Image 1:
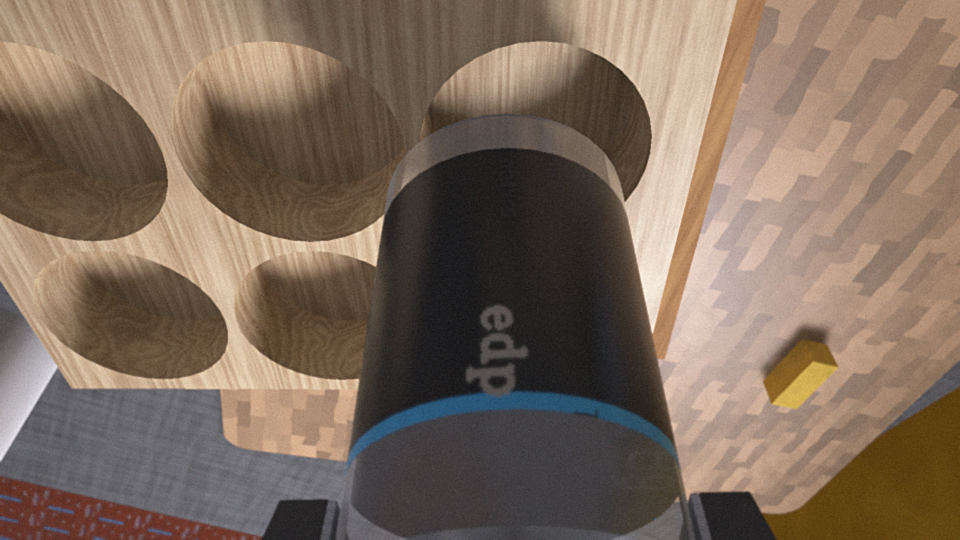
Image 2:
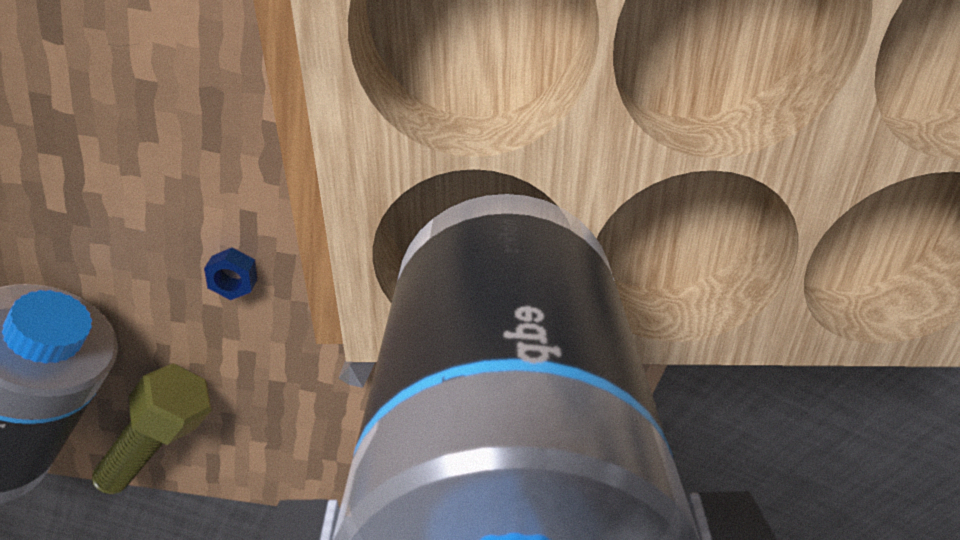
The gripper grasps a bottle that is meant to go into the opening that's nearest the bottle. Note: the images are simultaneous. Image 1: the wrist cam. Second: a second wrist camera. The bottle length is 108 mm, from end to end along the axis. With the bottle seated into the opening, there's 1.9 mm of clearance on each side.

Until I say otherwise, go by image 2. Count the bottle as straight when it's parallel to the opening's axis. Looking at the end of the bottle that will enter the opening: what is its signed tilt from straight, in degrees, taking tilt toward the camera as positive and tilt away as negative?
-6°

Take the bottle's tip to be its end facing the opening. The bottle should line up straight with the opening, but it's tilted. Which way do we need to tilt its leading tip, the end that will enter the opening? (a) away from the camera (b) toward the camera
b

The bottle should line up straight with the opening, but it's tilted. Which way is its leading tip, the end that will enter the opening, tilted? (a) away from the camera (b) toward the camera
a

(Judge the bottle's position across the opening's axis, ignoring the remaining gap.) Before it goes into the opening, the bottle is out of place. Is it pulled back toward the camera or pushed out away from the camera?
Pulled back

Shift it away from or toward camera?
Away

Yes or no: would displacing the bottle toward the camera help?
No

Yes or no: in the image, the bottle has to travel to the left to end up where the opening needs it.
Yes
